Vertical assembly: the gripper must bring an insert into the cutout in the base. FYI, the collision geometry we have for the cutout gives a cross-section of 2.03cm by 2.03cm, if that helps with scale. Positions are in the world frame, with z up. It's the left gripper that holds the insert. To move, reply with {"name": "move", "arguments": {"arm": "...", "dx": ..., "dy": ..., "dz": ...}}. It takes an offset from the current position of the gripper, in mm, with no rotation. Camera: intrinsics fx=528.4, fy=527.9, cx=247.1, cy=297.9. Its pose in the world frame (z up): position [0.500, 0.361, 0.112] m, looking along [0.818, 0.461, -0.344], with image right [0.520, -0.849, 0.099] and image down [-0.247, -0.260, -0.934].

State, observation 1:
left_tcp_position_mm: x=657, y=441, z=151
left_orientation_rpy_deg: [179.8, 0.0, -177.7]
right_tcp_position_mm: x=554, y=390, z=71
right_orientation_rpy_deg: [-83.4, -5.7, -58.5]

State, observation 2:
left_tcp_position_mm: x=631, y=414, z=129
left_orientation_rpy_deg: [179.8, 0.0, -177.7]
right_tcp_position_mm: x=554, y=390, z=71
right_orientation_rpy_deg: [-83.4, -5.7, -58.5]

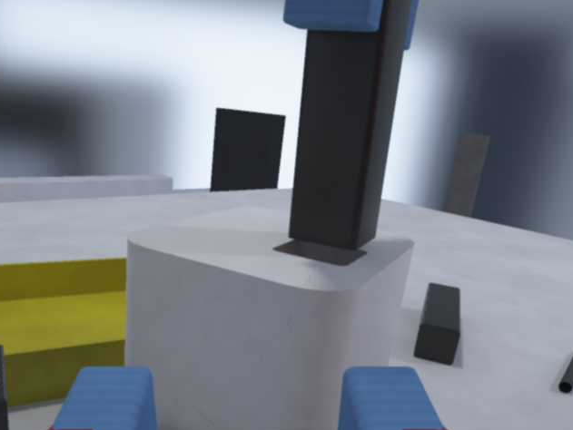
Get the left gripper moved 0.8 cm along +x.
{"name": "move", "arguments": {"arm": "left", "dx": 8, "dy": 0, "dz": 0}}

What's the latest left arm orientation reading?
[179.8, 0.0, -177.7]
